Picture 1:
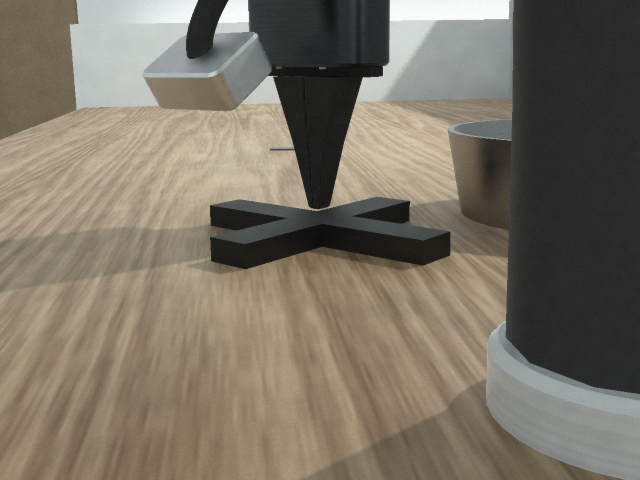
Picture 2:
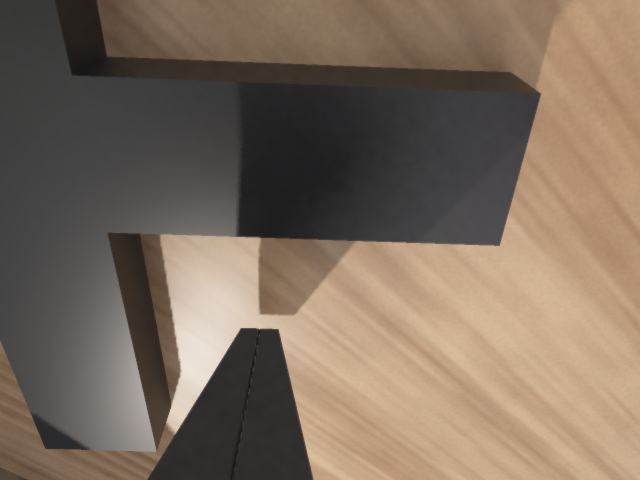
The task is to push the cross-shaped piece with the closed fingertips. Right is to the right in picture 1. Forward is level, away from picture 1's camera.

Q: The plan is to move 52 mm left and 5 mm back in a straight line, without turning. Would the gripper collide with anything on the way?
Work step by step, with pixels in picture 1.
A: Path of the gripper's tip: (319, 207) to (235, 210)
Height above the table: 7 mm to 7 mm
After 33 mm, a finger hits the cross-shaped piece at (254, 201).
Answer: Yes
